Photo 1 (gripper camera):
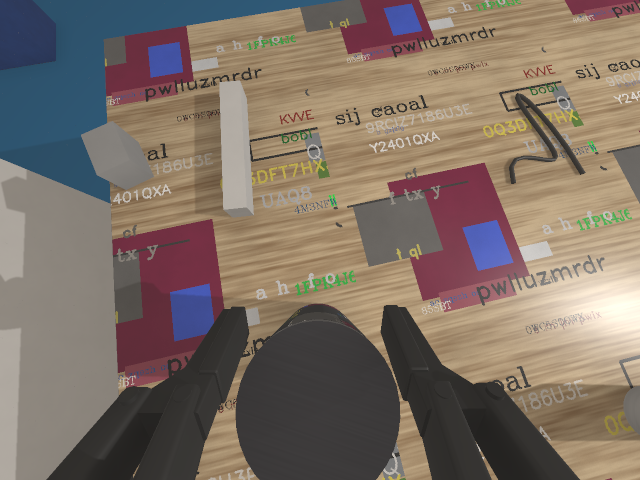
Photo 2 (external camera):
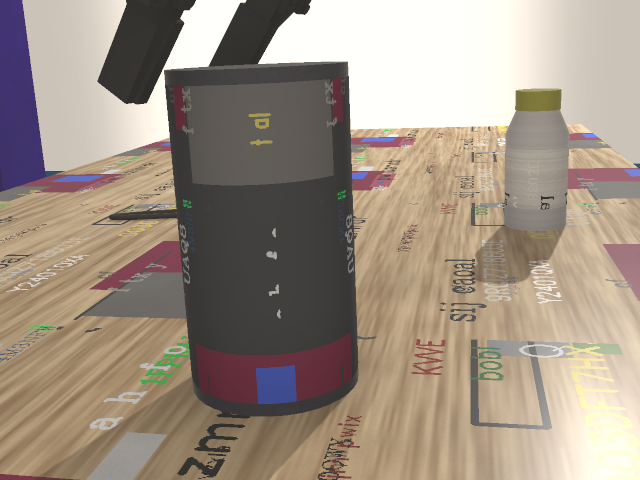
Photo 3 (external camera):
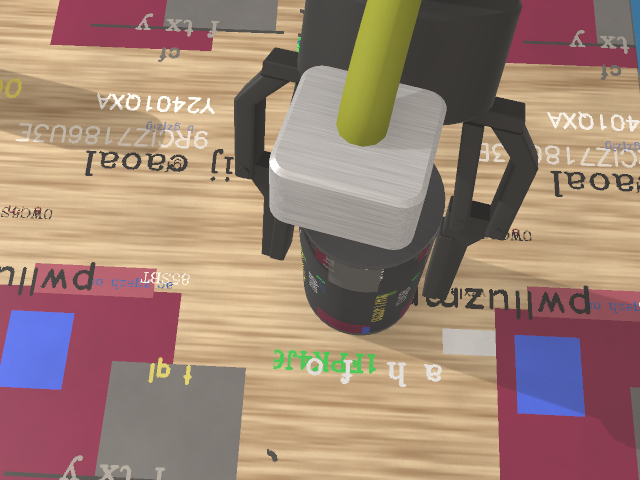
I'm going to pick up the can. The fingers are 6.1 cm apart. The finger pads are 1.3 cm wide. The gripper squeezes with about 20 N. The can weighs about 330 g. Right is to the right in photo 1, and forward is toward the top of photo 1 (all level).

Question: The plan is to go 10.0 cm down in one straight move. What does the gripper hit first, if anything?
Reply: The can
